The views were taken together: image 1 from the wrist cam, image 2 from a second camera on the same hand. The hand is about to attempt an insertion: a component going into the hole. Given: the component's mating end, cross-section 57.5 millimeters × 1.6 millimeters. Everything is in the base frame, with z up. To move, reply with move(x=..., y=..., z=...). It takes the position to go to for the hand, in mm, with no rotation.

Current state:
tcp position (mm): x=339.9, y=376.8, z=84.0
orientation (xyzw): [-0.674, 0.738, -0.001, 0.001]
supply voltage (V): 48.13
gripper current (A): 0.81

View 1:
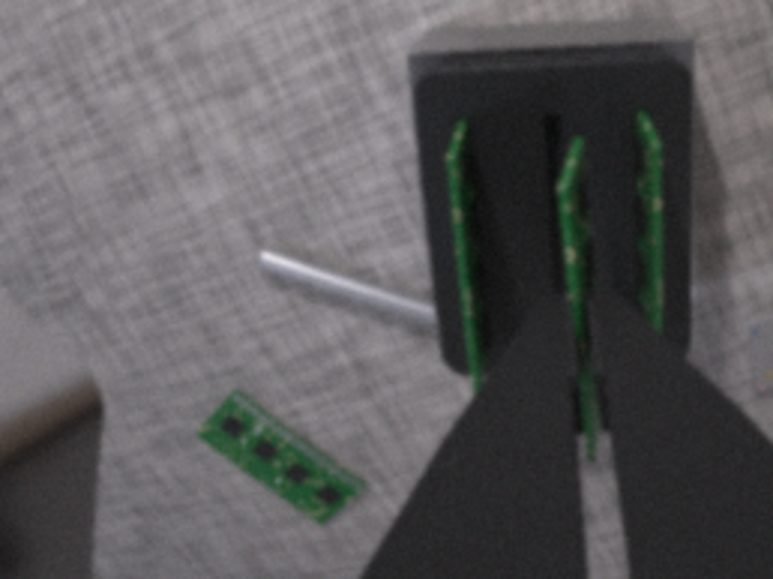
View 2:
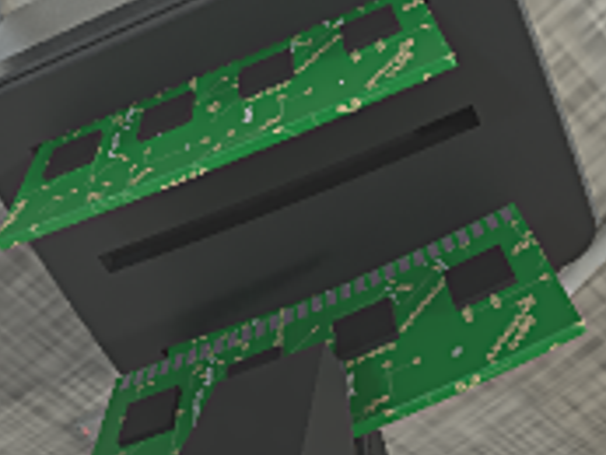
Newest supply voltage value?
48.13 V
